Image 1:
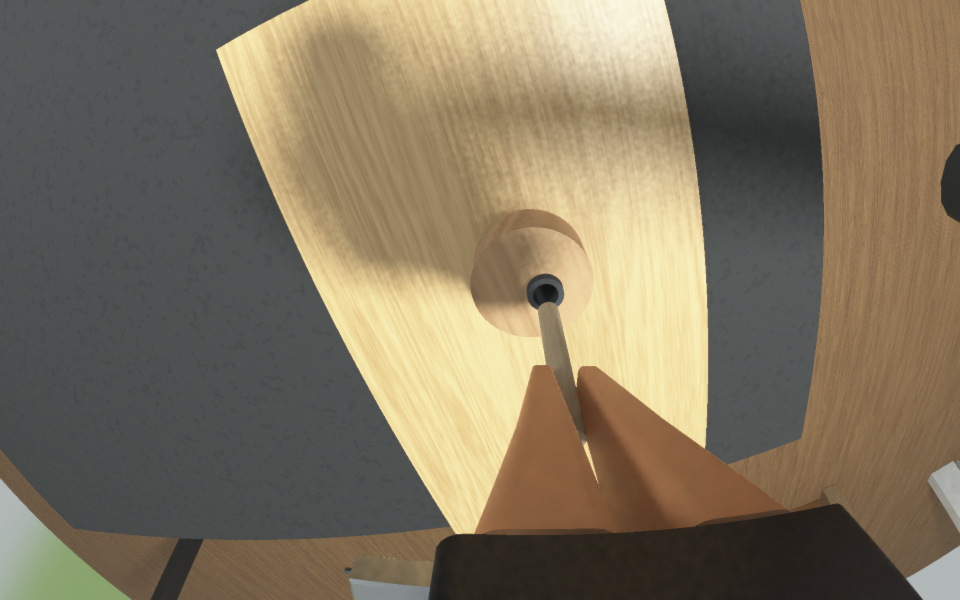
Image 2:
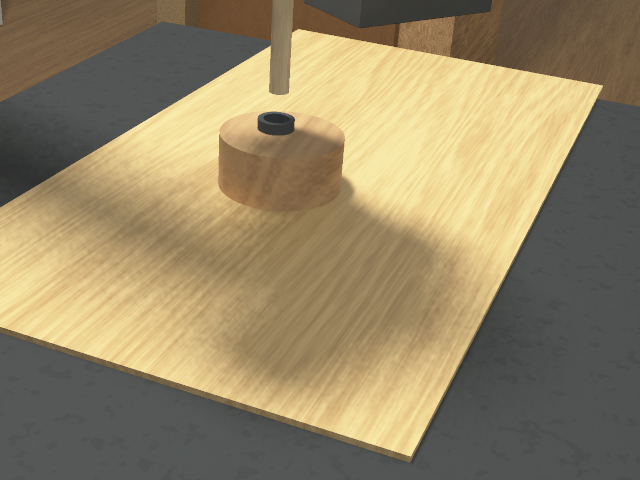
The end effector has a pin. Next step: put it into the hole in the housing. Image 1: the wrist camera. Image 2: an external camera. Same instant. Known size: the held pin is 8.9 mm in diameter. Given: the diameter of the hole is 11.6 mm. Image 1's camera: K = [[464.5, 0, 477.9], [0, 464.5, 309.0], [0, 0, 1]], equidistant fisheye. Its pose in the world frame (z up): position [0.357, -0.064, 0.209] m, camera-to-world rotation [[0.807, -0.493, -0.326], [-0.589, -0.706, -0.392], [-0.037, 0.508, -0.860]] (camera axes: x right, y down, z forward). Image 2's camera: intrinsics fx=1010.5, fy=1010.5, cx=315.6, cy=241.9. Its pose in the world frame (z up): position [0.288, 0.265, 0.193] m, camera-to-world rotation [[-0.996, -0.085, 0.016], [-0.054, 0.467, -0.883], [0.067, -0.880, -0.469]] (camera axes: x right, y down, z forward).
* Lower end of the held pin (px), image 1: (548, 311)
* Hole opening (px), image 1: (545, 295)
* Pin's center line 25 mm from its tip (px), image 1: (554, 345)
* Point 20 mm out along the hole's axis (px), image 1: (550, 319)
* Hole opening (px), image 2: (276, 118)
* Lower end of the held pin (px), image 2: (278, 91)
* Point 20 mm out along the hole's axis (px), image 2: (278, 75)
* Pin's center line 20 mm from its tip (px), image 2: (280, 47)
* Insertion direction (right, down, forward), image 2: [-0.07, 0.88, 0.47]
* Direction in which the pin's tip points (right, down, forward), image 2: [-0.06, 0.88, 0.47]
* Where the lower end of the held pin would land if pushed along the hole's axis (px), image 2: (277, 117)
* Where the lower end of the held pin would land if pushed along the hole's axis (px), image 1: (545, 297)

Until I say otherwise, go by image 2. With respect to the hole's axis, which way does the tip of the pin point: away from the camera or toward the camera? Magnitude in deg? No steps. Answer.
0.1° toward

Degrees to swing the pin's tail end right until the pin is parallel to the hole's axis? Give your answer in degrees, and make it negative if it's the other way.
0.4
